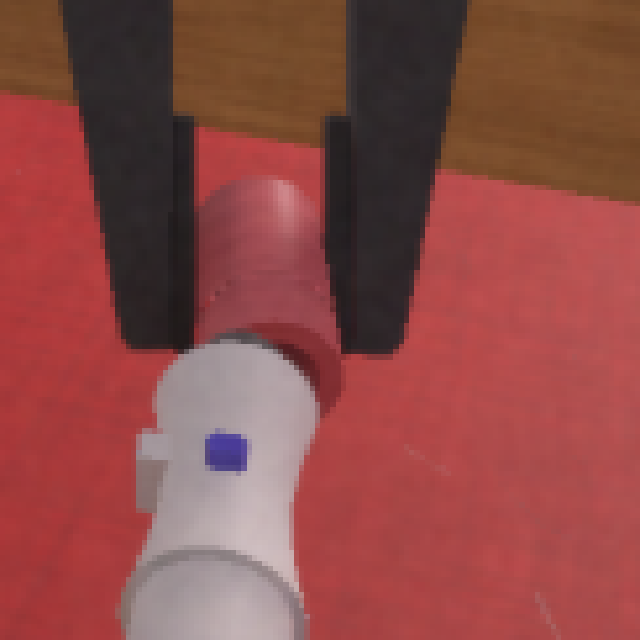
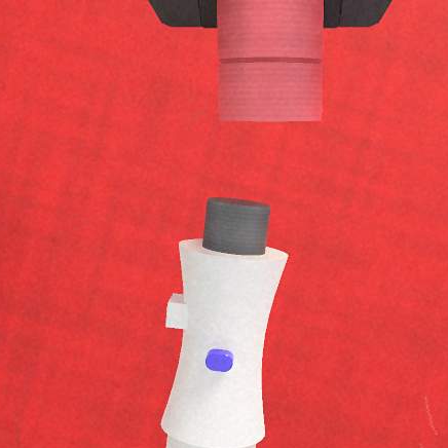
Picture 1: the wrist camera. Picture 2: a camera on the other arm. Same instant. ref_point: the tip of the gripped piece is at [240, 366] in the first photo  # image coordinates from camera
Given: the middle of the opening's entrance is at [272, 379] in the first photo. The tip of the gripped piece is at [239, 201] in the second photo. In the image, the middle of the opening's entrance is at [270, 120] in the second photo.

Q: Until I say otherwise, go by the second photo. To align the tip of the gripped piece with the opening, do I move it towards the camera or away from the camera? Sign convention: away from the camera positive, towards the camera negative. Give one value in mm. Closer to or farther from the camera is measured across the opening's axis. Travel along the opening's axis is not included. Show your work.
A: The second photo: tip at [239, 201], opening at [270, 120]
The first photo: tip at [240, 366], opening at [272, 379]
Let g be the gap along the axis, d the offset away from the second photo's camera, and s the offset to the right in the second photo
s ≈ -3.9 mm
In the second photo it looks 9.4 mm out along the axis: 1.0 g - 0.02 d = 9.4
In the first photo it looks -1.3 mm out along the axis: 0.64 g + 0.76 d + 0.11 s = -1.3
Solving: g = 9.2 mm, d = -8.9 mm
So: +8.9
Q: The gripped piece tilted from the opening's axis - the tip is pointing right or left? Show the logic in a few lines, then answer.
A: Tip at [239, 201]
30 mm back along its center line: [212, 434]
If it were straight, that would be at [241, 433]
The difference has a component of 28.9 px left
At about 7.76 px/mm, that's 28.9 / 7.76 = 3.7 mm
Its tail end leans asin(3.7 / 30) = 7° that way, so its tip points right
So: Right
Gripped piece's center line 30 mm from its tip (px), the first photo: [211, 633]
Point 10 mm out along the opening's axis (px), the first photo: [280, 455]
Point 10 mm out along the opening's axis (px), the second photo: [270, 199]
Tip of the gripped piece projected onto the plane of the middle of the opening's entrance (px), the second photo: [238, 121]
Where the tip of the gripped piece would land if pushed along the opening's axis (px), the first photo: [234, 298]
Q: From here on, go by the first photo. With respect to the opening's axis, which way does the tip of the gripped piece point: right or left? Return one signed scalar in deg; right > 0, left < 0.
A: +7
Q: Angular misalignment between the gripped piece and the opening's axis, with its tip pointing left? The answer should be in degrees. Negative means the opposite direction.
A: -7
